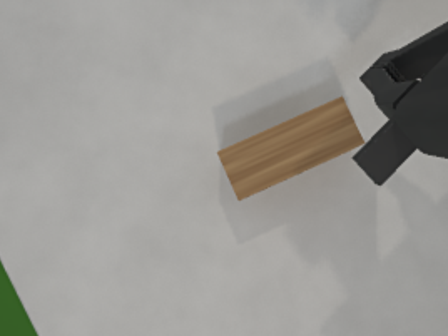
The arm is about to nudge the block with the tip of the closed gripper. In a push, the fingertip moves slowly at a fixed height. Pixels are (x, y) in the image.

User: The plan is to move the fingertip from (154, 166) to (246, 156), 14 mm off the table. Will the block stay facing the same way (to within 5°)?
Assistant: Yes
